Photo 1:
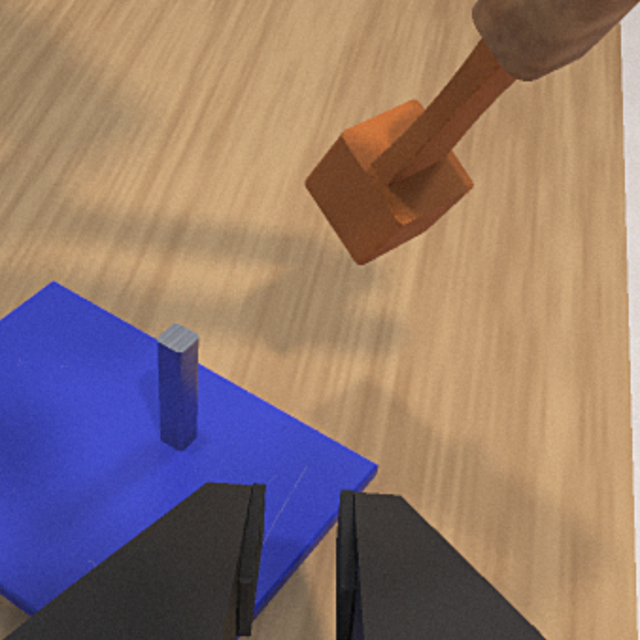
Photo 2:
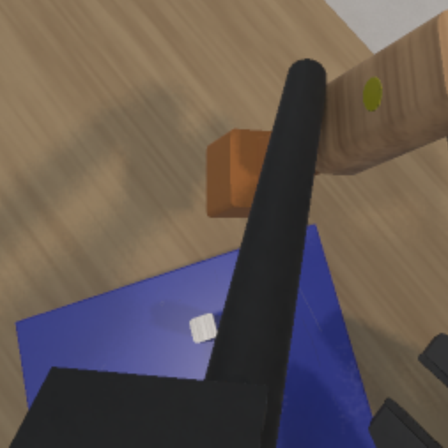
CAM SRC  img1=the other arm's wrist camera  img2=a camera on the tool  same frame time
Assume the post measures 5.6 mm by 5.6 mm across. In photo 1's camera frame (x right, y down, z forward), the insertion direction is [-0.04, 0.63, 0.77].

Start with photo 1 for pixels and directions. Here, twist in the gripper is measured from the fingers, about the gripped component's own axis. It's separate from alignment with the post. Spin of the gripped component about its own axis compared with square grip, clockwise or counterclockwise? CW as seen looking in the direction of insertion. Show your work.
Across its leading end, its midline runs from (338, 164) to (394, 248)
Square in the fingers, that would run from (346, 161) to (386, 251)
So it's rolled about 11° counterclockwise
So: Counterclockwise
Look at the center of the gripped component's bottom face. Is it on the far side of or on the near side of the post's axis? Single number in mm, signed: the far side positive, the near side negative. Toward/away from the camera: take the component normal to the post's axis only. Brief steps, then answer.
Leading end at (366, 206), post at (178, 337)
Gap along the axis ≈ 19.8 mm
Pushed straight on, it lands at (350, 299)
Its miss has a component of 52.6 px to the far side
Scale that way ≈ 3.98 px/mm
Offset = 52.6 / 3.98 = 13.2 mm
So: 13.2
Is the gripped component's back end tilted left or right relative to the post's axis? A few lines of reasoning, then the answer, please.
Leading end at (366, 206)
30 mm back along its center line: (470, 93)
If it were straight, that would be at (397, 25)
The difference has a component of 75.5 px right
At about 7.4 px/mm, that's 75.5 / 7.4 = 10.2 mm
Its back end leans asin(10.2 / 30) = 20° that way, so its leading end points left
So: Right
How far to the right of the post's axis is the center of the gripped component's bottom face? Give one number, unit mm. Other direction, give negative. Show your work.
Leading end at (366, 206), post at (178, 337)
Gap along the axis ≈ 19.8 mm
Pushed straight on, it lands at (350, 299)
Its miss has a component of 168.5 px right
Scale that way ≈ 5.8 px/mm
Offset = 168.5 / 5.8 = 29.1 mm
So: 29.1
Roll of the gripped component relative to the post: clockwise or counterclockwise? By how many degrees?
Clockwise, 14°
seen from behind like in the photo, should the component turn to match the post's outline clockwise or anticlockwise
anticlockwise
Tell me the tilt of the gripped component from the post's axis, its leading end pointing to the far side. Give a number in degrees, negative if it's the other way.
21
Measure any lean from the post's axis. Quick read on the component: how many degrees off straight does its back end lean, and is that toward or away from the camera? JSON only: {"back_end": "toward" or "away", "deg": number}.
{"back_end": "toward", "deg": 21}
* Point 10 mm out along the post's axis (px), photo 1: (177, 292)
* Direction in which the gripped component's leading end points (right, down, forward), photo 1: [-0.34, 0.28, 0.90]
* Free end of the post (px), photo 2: (203, 328)
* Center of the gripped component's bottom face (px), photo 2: (240, 181)
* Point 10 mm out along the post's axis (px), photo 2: (197, 327)
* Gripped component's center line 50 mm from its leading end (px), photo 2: (354, 122)
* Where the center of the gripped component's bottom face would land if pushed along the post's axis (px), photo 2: (247, 196)
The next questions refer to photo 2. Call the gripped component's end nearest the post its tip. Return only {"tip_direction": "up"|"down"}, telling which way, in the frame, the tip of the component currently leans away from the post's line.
{"tip_direction": "down"}
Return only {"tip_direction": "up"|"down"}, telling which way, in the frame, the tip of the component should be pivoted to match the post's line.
{"tip_direction": "up"}
